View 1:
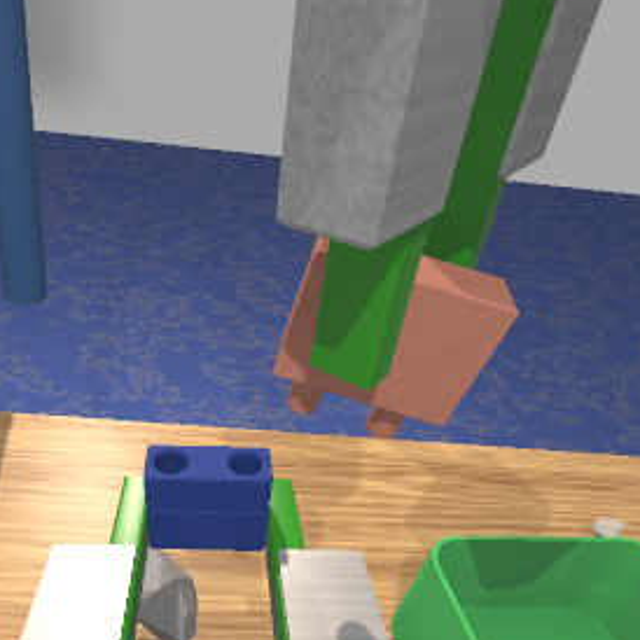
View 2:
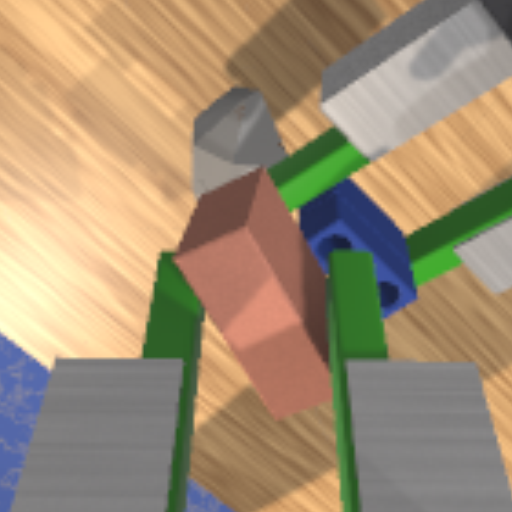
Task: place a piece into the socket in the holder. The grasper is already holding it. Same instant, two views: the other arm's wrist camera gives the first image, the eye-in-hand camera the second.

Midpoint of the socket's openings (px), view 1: (208, 461)
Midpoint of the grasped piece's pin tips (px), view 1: (339, 418)
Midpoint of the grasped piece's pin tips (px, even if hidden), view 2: (281, 233)
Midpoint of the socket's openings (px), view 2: (359, 274)
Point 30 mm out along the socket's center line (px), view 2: (374, 379)
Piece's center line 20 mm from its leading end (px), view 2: (270, 287)
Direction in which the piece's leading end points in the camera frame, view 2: [0.12, -0.43, 0.90]
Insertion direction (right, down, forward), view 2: [0.01, -0.58, 0.82]
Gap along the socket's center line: 0.0128 m
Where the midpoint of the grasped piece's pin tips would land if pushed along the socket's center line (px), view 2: (280, 194)
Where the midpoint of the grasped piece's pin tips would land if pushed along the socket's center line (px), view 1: (328, 465)
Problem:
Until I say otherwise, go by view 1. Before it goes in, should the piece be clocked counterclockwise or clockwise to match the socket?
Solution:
counterclockwise
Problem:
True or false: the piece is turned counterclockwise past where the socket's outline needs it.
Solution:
False
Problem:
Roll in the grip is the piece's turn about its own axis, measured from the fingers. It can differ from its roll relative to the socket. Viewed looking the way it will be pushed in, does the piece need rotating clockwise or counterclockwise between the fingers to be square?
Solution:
clockwise
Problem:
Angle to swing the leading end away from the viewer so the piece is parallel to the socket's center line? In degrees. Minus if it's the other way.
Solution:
0
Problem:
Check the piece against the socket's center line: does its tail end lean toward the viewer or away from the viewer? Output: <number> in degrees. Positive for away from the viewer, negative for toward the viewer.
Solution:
0
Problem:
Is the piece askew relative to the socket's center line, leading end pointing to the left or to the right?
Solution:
Left
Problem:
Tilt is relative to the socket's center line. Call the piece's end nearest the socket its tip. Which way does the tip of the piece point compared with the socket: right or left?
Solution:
Left
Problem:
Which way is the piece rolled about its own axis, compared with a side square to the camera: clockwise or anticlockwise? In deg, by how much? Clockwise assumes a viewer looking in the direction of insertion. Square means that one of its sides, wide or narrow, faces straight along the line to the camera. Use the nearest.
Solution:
Anticlockwise, 13°
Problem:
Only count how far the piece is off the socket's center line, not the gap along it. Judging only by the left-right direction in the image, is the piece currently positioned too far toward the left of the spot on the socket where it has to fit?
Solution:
No
